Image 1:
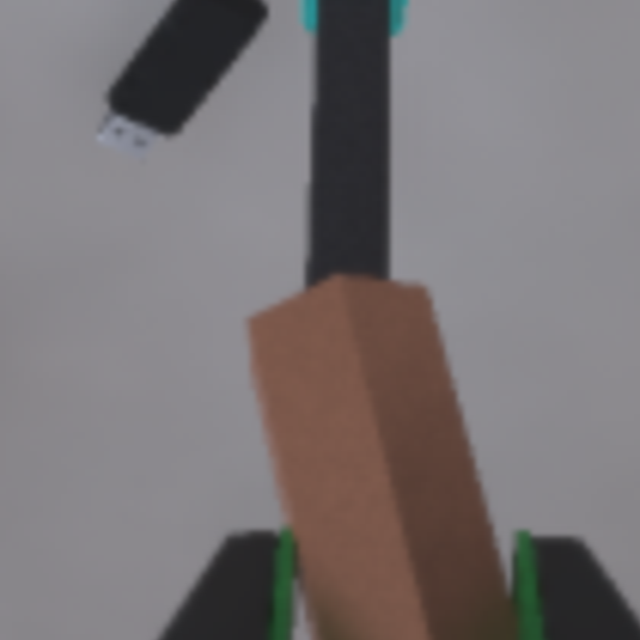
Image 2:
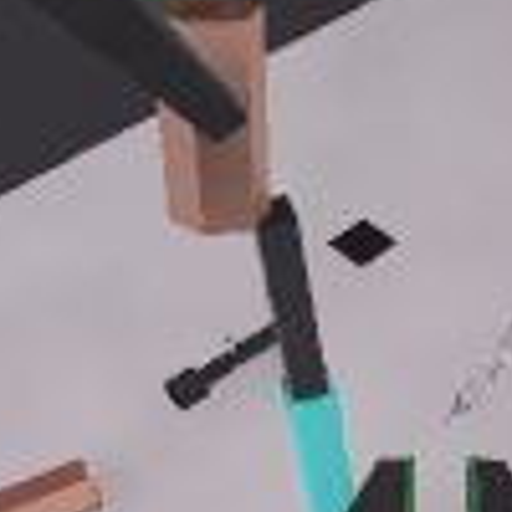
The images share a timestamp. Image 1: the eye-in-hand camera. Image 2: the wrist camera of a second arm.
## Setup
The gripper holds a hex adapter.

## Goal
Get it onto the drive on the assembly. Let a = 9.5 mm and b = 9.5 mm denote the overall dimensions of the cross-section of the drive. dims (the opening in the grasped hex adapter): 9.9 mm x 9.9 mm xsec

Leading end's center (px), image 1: (336, 325)
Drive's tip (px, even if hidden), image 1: (345, 361)
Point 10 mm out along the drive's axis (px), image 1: (344, 433)
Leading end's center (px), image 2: (220, 215)
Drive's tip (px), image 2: (272, 212)
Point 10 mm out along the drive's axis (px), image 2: (265, 176)
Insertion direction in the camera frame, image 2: [0.06, 0.63, 0.78]
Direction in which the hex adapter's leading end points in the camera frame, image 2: [-0.04, 0.82, 0.57]
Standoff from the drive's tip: 3.9 mm
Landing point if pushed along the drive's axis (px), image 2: (223, 229)
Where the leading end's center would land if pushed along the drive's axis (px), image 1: (337, 296)
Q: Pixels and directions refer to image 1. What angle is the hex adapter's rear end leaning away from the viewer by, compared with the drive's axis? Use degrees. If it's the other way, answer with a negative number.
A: +11
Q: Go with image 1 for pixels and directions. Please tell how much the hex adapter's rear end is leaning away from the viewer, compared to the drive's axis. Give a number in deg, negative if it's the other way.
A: +11
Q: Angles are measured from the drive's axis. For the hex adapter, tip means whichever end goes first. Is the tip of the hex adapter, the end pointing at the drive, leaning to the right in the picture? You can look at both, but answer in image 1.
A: No
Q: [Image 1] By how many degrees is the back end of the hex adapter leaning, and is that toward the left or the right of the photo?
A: 14°, toward the right.
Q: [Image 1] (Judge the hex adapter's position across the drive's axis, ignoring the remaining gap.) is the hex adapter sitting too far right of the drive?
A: no
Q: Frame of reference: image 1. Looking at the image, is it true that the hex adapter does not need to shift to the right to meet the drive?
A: No
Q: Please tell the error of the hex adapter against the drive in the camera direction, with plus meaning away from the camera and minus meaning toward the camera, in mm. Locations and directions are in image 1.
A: -11.3 mm
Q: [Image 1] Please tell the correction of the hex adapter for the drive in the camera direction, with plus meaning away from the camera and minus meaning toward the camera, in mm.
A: +11.3 mm
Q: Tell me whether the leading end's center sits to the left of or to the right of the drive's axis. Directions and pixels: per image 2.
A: Left
